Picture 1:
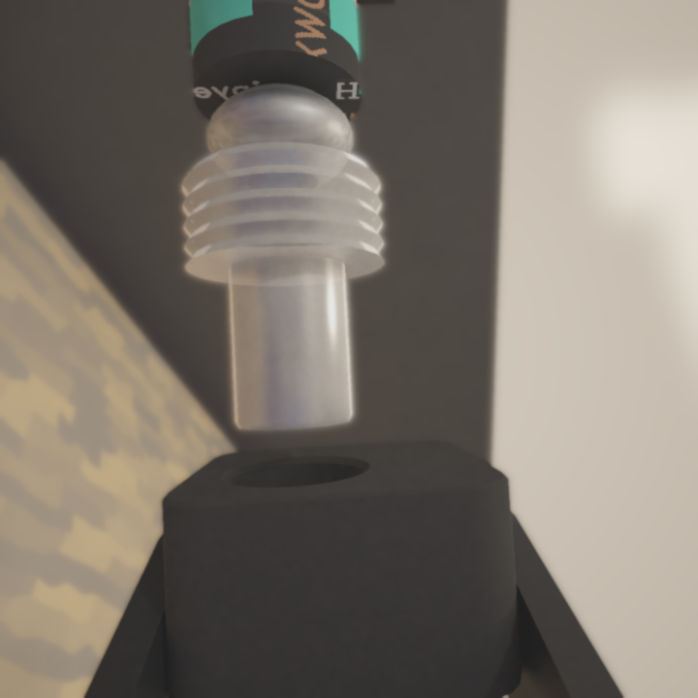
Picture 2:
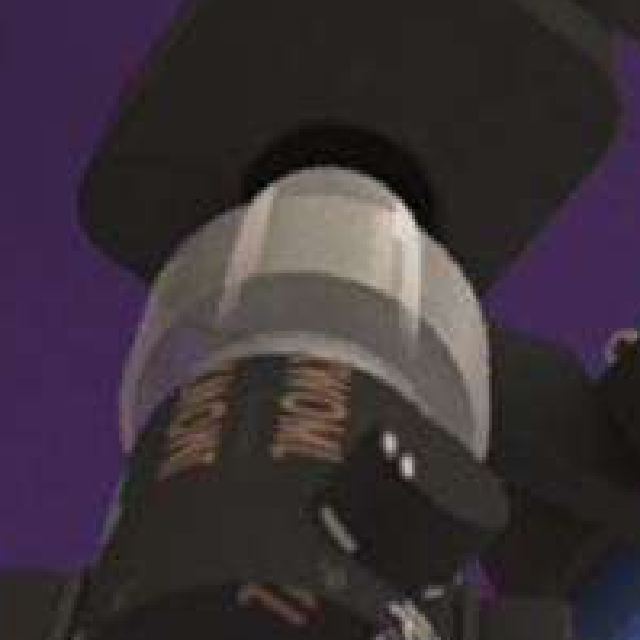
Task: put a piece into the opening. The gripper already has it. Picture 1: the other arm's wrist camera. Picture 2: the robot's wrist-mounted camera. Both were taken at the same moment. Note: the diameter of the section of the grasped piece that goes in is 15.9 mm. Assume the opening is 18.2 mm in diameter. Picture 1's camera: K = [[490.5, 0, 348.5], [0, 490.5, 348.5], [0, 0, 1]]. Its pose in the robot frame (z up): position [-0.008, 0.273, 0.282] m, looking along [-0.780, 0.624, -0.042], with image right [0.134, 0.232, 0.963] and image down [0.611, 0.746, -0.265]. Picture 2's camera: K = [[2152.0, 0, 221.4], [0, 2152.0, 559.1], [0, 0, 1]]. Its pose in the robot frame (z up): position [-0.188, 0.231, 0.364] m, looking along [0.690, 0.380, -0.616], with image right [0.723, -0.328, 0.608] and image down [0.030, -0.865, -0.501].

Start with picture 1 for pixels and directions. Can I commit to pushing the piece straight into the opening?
Yes. It's lined up and straight, so slide it straight in.
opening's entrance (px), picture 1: (297, 469)
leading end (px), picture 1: (294, 423)
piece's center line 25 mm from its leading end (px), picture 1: (286, 242)
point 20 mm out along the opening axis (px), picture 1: (290, 322)
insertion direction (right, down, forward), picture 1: [0.05, 1.00, -0.04]
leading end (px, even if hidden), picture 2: (328, 254)
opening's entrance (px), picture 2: (332, 226)
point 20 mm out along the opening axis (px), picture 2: (318, 319)
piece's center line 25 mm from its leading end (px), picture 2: (309, 380)
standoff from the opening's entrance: 6.3 mm
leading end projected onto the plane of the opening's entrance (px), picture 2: (332, 226)
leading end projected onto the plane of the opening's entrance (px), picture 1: (297, 469)
